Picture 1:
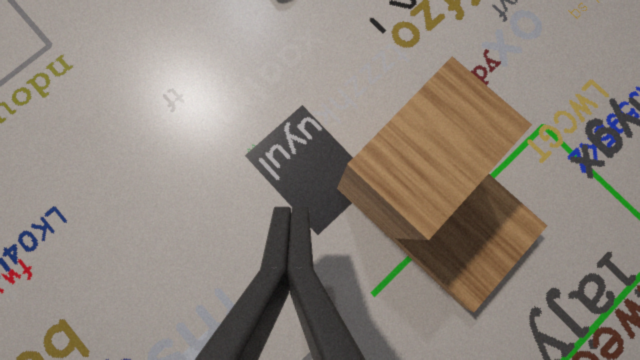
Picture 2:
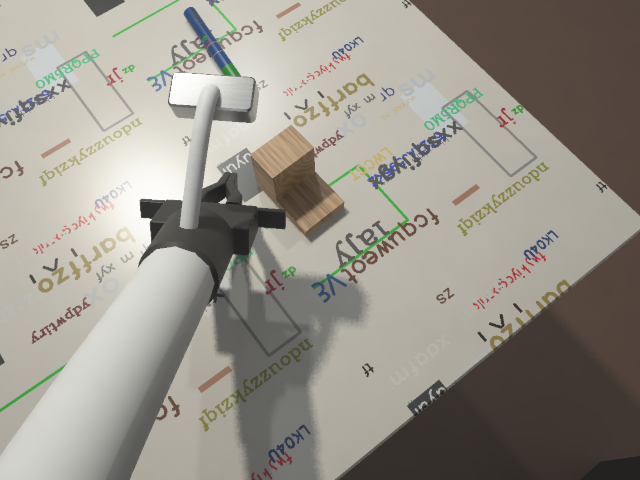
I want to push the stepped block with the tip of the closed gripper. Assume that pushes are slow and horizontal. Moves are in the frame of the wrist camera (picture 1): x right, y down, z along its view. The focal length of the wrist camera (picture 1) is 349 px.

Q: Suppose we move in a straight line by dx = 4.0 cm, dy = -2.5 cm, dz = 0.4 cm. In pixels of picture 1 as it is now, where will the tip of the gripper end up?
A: (391, 157)

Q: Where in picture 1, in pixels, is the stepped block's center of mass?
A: (427, 179)

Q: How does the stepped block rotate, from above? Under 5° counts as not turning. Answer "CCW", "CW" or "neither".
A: CW
